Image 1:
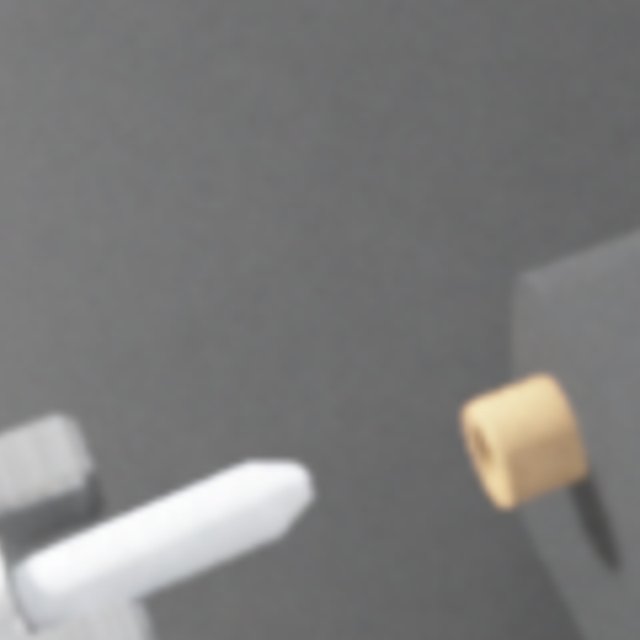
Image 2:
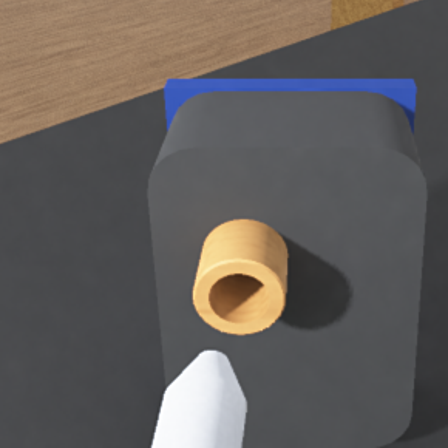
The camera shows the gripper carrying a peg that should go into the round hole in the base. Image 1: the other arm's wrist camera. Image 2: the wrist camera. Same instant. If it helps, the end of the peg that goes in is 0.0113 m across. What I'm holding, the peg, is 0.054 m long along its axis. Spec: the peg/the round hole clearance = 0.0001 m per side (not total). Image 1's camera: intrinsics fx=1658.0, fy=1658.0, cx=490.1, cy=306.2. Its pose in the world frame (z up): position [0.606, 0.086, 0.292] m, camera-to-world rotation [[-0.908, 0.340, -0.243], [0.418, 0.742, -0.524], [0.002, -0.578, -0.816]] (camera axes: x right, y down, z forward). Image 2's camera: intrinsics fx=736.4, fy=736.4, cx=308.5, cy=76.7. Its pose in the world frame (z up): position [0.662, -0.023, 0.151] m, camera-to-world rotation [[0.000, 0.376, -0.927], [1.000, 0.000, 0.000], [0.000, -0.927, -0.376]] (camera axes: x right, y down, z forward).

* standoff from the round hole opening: 29 mm
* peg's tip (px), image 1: (307, 481)
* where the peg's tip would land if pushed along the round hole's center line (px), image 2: (232, 242)
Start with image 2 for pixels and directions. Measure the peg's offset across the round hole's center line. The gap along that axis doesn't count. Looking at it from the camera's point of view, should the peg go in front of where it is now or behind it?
behind
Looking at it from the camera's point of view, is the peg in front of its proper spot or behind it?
front
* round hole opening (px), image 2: (239, 298)
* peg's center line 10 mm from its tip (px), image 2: (201, 424)
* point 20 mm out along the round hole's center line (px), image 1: (371, 503)
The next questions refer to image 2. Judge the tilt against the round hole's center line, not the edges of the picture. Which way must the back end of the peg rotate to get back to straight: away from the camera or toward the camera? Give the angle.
Toward the camera, 9°
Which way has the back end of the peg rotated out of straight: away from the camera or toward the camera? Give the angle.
Away from the camera, 9°
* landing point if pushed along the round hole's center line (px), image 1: (484, 412)
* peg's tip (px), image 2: (213, 360)
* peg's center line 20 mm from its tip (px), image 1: (182, 535)
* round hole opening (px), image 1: (486, 457)
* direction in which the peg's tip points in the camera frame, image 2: [0.04, -0.52, 0.86]
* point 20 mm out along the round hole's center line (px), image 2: (228, 379)
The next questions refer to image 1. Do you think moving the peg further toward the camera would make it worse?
Yes
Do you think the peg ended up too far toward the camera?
Yes
